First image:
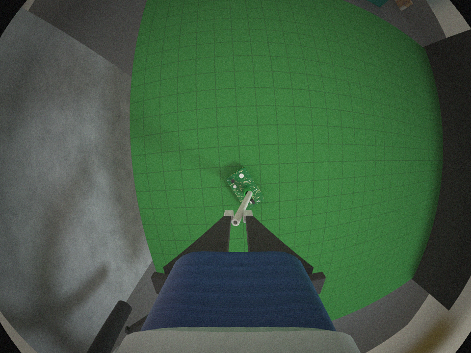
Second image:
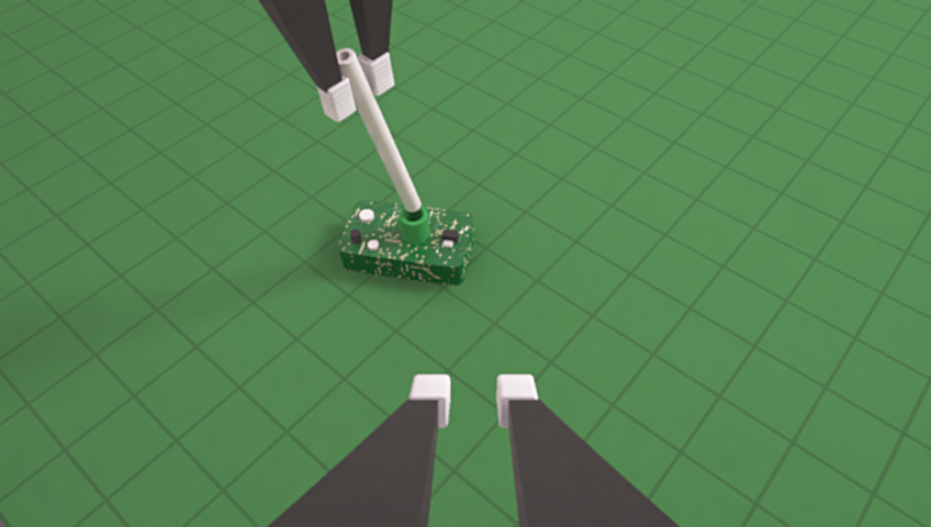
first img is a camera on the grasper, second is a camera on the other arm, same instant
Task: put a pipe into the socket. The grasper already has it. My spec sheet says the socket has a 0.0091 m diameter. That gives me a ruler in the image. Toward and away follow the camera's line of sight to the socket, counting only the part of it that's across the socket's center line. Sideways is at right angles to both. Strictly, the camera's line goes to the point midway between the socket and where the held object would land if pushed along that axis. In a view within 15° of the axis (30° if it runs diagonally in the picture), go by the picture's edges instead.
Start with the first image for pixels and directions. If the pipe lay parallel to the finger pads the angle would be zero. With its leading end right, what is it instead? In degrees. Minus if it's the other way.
12
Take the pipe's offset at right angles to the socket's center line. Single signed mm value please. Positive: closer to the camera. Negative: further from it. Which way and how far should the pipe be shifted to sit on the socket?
-0.9
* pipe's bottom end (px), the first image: (249, 193)
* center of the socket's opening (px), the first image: (248, 193)
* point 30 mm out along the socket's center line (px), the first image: (250, 199)
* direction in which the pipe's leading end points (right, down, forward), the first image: [0.20, -0.20, 0.96]
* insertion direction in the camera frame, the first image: [-0.04, -0.17, 0.98]
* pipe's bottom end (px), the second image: (413, 205)
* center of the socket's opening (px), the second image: (413, 214)
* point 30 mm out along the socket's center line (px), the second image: (406, 168)
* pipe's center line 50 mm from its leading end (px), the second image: (384, 142)
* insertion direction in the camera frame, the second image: [0.03, 0.64, 0.77]
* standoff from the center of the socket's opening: 3.4 mm
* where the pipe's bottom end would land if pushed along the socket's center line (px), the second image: (413, 209)
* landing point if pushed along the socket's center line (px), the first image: (249, 192)
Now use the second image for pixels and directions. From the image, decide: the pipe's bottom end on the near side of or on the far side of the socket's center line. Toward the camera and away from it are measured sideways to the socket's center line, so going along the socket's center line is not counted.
far side
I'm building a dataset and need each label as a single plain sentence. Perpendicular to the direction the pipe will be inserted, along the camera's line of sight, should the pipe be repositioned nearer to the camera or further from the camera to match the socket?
It should be repositioned nearer to the camera.
